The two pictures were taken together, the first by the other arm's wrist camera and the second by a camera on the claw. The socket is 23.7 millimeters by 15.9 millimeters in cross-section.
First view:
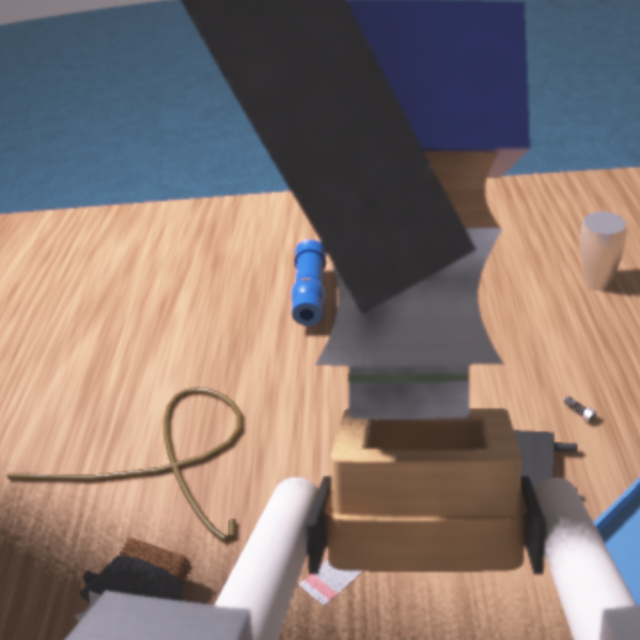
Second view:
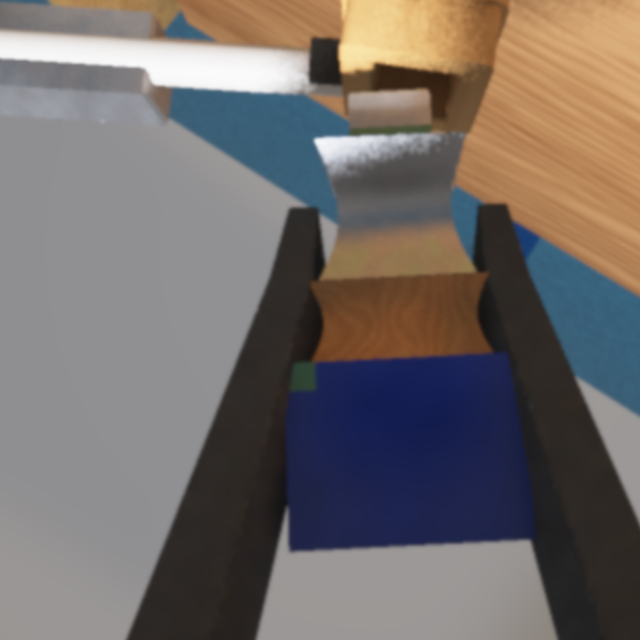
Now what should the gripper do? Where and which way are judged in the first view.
Tilt the gripped fitting's tail end 10.9° closer to the camera, pivoting on its tip. Roll it 2.7° clockwise, as seen from its tail end. Shift the gripped fitting 3.5 mm right and 3.7 mm farther from the camera. Then slide it straight in.
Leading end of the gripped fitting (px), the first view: [408, 412]
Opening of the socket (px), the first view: [426, 433]
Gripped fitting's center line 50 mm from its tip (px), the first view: [407, 159]
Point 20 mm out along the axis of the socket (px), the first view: [426, 339]
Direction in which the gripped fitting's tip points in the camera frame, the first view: [0.01, 0.99, -0.11]
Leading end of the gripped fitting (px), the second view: [389, 113]
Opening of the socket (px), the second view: [411, 94]
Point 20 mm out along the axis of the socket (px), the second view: [397, 188]
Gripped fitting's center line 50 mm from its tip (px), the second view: [402, 371]
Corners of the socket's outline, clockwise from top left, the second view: [373, 63], [457, 75], [444, 121], [372, 110]
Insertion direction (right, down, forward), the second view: [0.14, -0.97, 0.20]
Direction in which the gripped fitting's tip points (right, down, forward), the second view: [-0.05, -0.98, 0.20]
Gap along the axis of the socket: 6.0 mm
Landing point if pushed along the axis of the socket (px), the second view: [393, 84]
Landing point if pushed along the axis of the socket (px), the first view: [408, 440]

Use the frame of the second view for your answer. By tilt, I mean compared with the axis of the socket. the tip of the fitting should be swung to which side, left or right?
right
